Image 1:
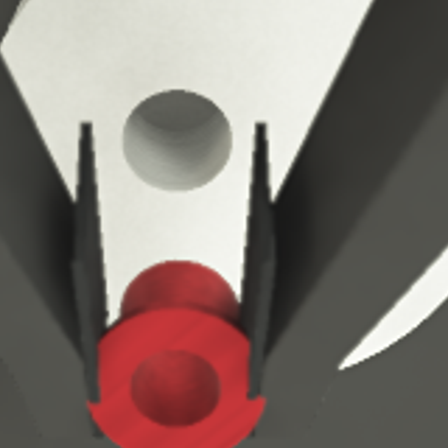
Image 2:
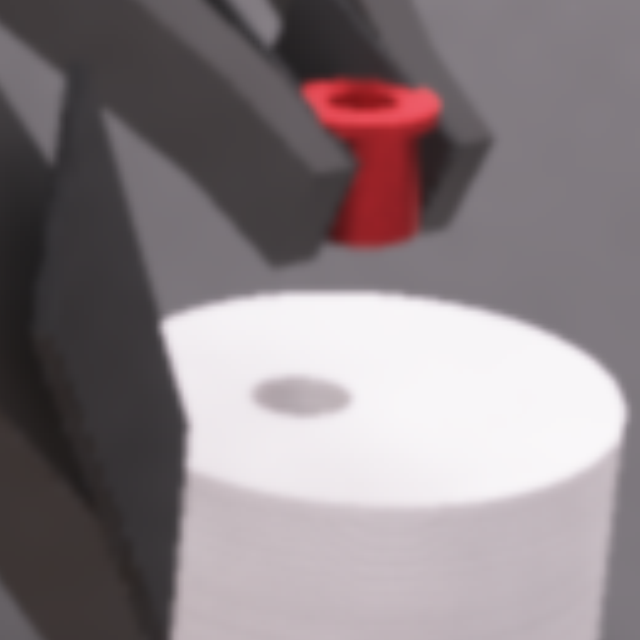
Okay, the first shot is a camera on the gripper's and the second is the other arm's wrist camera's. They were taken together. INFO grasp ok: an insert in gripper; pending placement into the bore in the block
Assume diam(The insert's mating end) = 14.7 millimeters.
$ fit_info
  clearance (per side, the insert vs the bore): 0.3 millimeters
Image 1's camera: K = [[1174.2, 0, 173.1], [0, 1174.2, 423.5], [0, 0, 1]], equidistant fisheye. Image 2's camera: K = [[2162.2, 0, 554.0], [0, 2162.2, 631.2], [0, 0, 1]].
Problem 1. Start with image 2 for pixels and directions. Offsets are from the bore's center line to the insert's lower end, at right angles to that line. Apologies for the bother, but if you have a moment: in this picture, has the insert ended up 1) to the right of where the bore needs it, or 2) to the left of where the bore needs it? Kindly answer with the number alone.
1

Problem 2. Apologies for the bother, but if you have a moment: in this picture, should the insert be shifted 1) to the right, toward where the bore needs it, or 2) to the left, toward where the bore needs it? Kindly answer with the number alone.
2

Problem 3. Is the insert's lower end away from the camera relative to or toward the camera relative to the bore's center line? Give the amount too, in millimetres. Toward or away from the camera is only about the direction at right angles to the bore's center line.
toward, 8.3 mm

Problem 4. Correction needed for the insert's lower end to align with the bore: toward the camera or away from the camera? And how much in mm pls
away, 8.3 mm

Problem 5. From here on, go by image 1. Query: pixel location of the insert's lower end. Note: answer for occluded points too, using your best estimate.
(179, 314)

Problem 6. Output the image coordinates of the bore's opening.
(177, 141)

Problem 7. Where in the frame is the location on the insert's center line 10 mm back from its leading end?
(177, 355)

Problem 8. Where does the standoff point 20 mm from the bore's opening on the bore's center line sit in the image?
(177, 201)

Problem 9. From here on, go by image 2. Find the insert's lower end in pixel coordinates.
(362, 230)

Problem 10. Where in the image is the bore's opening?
(301, 395)

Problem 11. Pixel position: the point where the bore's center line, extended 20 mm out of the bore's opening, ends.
(306, 264)

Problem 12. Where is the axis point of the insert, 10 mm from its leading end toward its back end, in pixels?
(363, 157)

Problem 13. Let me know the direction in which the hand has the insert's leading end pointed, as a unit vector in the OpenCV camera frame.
[-0.04, 0.87, 0.49]

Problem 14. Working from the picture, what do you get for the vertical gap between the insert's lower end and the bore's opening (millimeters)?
28.4 mm

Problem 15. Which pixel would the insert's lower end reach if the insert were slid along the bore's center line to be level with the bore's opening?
(353, 422)

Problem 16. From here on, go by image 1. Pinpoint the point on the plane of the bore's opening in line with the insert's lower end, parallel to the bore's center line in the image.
(178, 214)
